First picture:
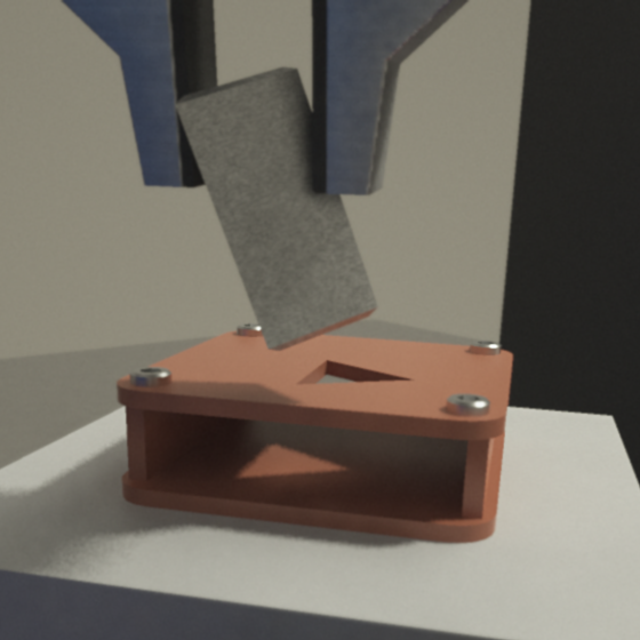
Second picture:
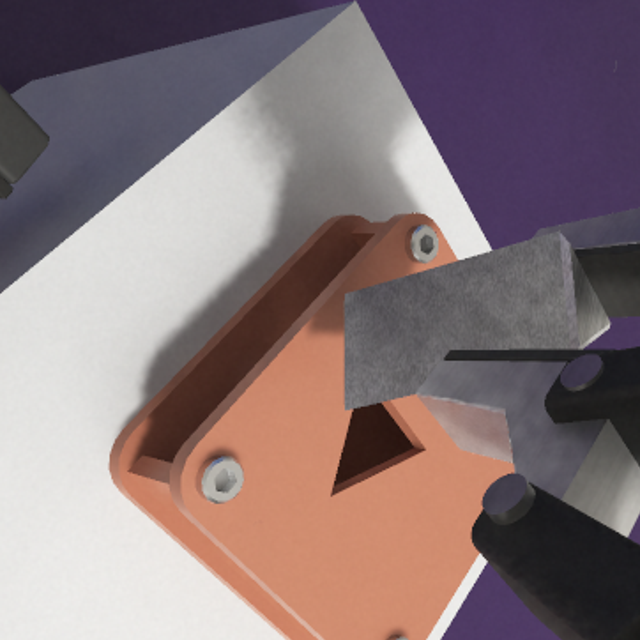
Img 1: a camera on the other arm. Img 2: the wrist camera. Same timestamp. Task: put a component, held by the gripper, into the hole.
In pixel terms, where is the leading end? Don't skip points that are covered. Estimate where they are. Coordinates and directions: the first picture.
(317, 333)
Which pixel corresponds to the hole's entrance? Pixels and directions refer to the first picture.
(346, 374)
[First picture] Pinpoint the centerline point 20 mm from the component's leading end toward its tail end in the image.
(268, 195)
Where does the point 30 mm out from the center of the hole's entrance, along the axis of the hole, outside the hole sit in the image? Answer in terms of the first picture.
(352, 186)
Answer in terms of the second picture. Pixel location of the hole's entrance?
(375, 437)
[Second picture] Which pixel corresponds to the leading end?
(361, 361)
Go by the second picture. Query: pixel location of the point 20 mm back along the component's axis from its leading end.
(487, 329)
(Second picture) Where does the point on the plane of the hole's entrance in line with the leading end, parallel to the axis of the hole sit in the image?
(317, 356)
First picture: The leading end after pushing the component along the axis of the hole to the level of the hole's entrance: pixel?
(316, 398)
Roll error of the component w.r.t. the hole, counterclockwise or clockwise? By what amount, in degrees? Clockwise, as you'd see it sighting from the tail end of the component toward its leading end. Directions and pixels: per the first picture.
0.0°
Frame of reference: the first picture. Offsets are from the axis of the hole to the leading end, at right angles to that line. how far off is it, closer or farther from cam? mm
closer, 17 mm
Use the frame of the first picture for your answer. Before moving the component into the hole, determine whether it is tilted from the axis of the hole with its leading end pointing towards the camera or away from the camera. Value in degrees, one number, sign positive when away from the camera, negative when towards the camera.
-3.2
